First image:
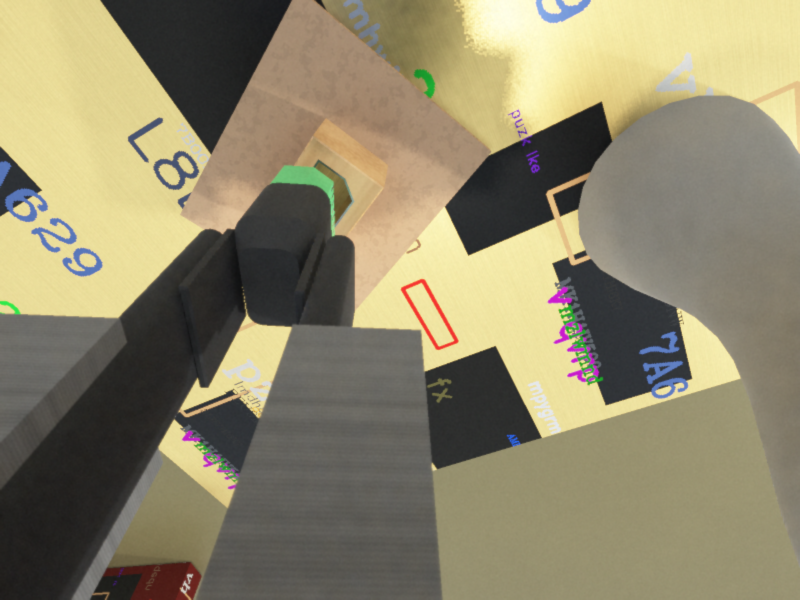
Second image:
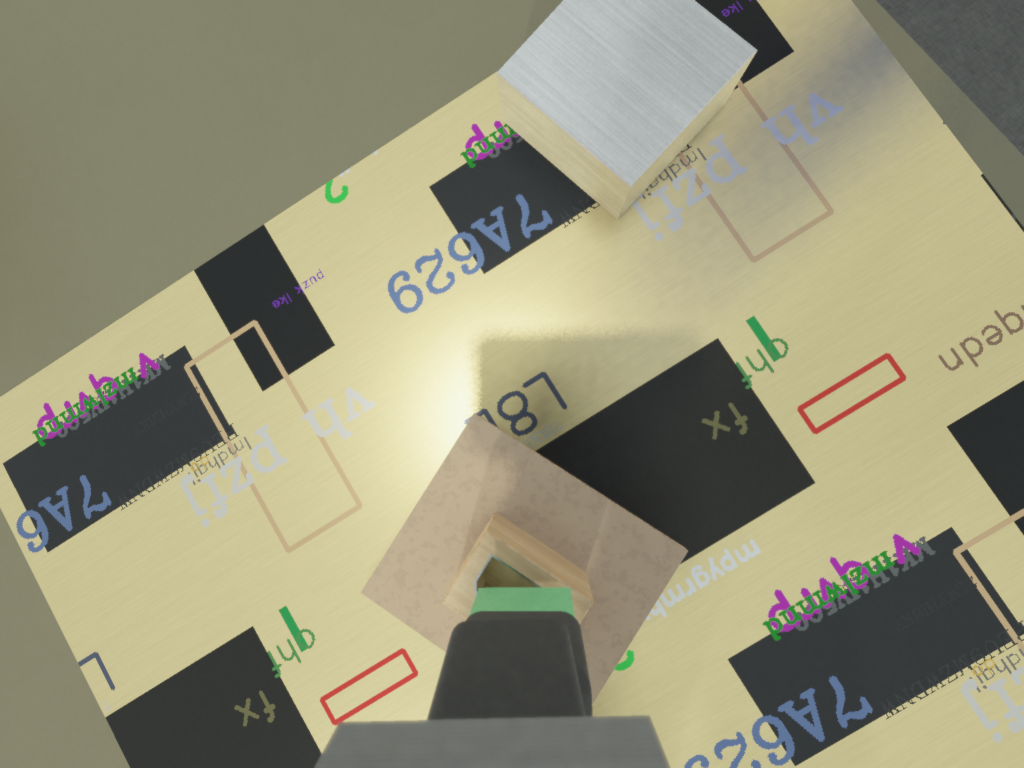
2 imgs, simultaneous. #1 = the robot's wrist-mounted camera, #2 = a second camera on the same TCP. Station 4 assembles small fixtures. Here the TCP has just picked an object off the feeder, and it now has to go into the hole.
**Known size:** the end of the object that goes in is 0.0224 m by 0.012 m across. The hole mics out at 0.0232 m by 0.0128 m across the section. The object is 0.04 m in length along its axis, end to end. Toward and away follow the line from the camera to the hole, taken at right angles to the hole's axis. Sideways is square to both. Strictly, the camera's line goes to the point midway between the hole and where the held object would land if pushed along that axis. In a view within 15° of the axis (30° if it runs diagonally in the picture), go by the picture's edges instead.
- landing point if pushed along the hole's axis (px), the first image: [315, 201]
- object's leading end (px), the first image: [311, 209]
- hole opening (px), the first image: [316, 209]
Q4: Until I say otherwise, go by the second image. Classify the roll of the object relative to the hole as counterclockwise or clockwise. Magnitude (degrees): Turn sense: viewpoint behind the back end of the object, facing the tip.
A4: 34 degrees counterclockwise
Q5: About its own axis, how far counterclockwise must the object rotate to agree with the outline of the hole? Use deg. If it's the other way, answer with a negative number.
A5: -34
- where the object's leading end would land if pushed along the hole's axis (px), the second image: [526, 601]
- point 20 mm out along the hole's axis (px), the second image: [511, 645]
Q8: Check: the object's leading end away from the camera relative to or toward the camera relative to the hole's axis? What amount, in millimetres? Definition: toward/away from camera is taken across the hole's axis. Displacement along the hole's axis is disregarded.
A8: 0.6 mm toward
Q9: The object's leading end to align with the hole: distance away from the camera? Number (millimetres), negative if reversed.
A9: 0.6
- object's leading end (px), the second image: [525, 612]
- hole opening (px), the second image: [516, 602]
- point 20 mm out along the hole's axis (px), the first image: [301, 241]
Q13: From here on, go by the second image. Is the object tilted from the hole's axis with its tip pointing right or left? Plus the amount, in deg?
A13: 0 degrees
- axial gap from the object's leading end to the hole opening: 5.7 mm
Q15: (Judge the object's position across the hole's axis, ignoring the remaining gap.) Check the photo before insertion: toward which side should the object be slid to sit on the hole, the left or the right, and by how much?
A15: The left, 2.4 mm
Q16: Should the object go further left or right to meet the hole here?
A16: left
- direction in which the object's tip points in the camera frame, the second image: [0.07, 0.05, 1.00]
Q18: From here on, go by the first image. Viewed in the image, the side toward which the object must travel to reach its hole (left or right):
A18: Right
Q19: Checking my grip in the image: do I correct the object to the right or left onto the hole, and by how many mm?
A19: Right, 1.3 mm
